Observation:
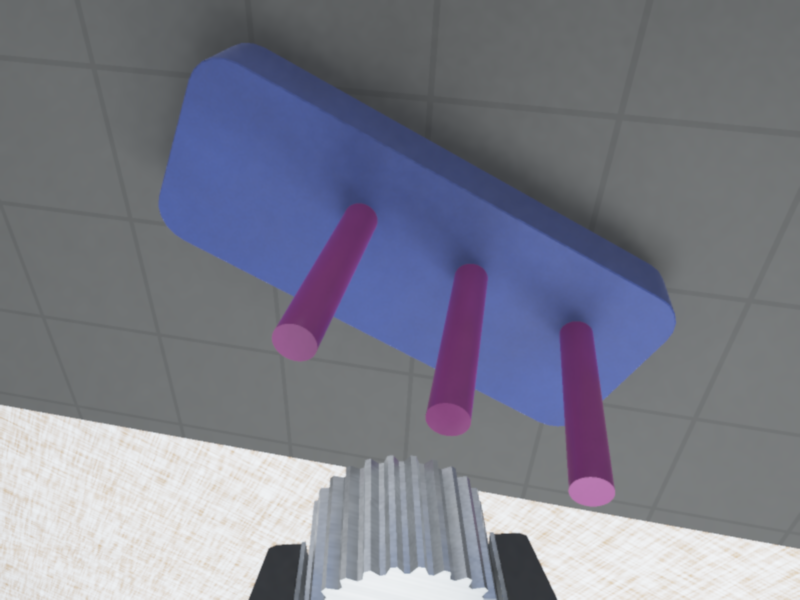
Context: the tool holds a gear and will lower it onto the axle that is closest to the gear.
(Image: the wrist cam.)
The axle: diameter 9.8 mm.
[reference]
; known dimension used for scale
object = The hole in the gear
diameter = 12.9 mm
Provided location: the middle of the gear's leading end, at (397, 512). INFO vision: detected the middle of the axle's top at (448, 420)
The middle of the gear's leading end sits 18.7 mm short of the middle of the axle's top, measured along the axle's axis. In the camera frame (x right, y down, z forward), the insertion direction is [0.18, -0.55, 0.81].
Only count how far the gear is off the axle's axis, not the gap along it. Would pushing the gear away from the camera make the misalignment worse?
Yes
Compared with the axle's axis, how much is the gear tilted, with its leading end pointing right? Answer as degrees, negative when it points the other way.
-13
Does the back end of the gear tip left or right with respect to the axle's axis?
Right
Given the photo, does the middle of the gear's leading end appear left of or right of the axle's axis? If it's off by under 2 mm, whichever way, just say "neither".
Left
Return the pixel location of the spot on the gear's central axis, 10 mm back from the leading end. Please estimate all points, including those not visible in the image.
(399, 559)
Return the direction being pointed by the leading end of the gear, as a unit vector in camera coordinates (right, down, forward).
[-0.04, -0.56, 0.83]
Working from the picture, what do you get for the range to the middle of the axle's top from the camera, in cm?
12.9 cm
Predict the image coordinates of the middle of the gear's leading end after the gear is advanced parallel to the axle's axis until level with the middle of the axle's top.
(413, 441)
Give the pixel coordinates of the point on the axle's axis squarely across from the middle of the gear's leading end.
(436, 491)
